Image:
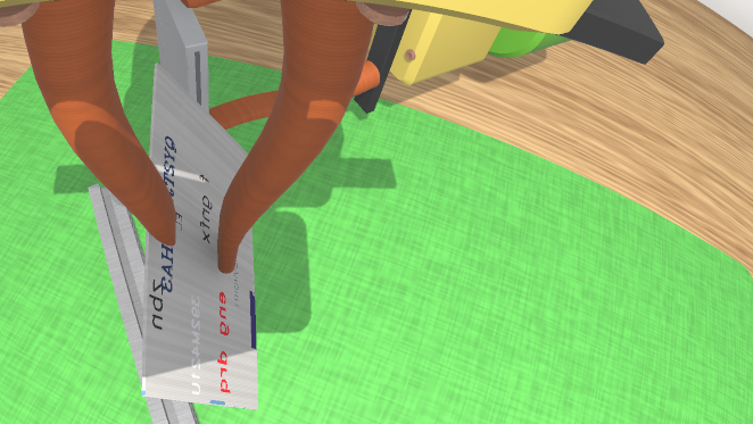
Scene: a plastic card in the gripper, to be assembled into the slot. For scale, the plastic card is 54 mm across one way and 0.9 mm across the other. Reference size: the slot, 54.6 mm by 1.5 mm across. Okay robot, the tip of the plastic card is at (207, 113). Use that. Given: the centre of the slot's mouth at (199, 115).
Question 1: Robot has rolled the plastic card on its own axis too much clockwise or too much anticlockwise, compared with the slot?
anticlockwise

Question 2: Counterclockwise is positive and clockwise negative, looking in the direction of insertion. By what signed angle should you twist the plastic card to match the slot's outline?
-30°

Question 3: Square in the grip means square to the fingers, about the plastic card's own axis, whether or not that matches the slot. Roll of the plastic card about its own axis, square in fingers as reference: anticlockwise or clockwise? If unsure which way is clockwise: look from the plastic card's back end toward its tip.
Anticlockwise

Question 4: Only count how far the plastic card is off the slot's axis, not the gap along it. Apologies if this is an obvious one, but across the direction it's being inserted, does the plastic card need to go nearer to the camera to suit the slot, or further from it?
further

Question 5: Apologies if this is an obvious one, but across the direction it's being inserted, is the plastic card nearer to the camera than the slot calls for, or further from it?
nearer
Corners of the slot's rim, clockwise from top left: (194, 54), (199, 53), (203, 162), (199, 163)
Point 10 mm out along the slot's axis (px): (208, 138)
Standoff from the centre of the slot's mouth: 2.9 mm
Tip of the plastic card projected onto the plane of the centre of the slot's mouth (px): (204, 106)
